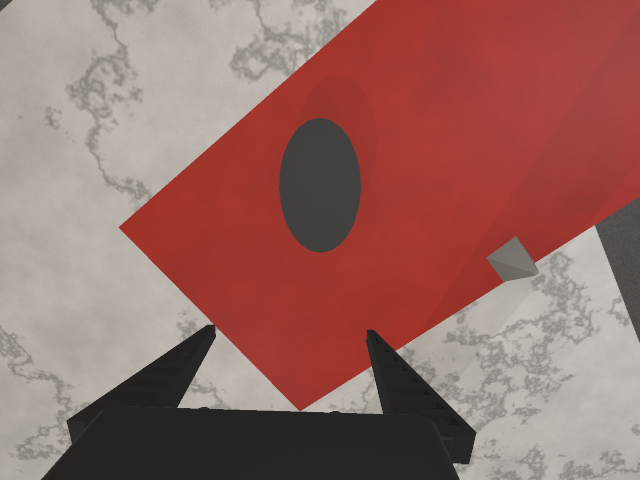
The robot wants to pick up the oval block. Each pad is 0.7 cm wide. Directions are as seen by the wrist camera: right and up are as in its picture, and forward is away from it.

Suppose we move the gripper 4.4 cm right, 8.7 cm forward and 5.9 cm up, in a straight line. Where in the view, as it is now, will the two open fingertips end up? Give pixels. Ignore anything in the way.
[312, 219] and [404, 222]

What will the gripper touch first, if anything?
The oval block

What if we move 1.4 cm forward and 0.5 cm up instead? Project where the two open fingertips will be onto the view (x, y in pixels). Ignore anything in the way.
[225, 313] and [362, 318]

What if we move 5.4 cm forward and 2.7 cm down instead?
[245, 345] and [353, 348]

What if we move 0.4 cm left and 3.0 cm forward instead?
[227, 314] and [351, 318]

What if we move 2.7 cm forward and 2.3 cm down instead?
[233, 356] and [359, 360]

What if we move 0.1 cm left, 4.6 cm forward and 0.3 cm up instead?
[239, 303] and [352, 307]

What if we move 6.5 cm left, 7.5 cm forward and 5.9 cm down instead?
[164, 378] and [262, 381]

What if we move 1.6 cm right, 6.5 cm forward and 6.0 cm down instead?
[271, 387] and [373, 390]

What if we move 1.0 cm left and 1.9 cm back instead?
[173, 345] and [348, 351]
